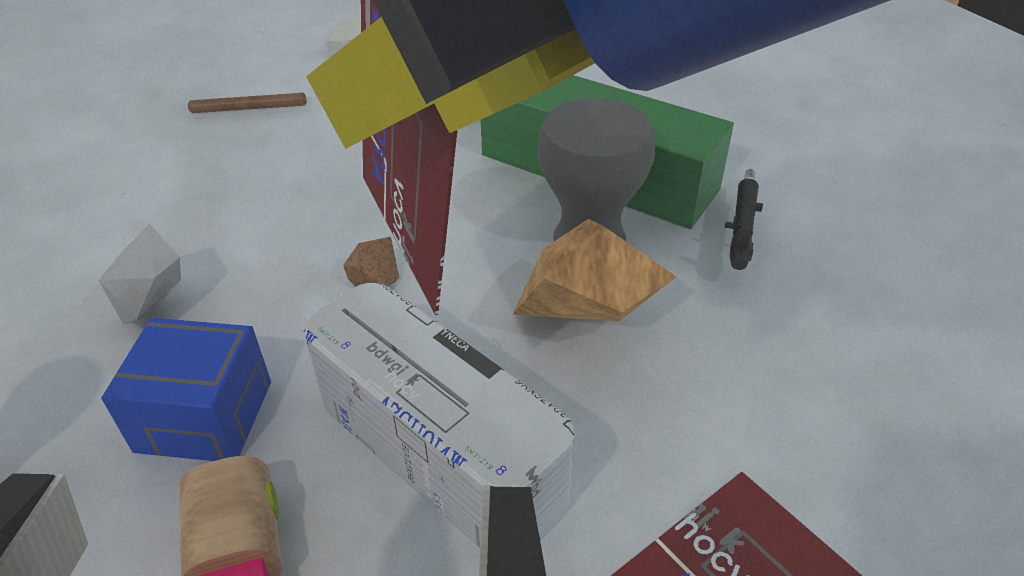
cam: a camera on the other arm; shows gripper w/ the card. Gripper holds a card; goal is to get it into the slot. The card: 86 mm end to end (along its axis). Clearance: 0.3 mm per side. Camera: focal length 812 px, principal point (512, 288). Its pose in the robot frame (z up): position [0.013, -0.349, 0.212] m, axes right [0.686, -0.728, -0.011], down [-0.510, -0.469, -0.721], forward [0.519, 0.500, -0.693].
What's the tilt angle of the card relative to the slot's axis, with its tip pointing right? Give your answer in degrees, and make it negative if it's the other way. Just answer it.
-6.6
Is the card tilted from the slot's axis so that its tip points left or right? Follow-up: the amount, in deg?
6.6 degrees left
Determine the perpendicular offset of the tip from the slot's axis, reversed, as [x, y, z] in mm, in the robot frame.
[-11.6, -10.0, 0.0]
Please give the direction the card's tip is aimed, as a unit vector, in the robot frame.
[-0.01, 0.19, -0.98]
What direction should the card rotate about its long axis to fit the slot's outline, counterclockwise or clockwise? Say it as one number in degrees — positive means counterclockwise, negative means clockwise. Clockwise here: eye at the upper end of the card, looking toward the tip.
19.8
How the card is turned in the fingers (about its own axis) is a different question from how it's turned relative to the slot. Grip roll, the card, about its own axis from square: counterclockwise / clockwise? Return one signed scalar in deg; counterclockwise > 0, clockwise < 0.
-18.6
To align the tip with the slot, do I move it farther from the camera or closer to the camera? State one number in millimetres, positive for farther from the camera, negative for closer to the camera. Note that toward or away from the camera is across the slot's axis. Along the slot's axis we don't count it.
-14.8
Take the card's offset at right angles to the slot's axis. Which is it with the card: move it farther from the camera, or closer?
Move it closer to the camera, 14.8 mm.
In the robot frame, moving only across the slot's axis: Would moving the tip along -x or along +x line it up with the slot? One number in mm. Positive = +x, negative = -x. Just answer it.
-11.6
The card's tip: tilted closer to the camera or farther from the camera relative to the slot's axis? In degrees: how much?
8.8 degrees farther
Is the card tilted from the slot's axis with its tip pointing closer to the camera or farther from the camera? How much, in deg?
8.8 degrees farther
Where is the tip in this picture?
(398, 242)
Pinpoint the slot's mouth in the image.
(401, 354)
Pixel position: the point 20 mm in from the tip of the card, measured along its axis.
(400, 190)
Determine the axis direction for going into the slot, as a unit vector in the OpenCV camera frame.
[0.01, 0.72, 0.69]
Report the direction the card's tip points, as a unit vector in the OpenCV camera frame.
[-0.13, 0.62, 0.77]
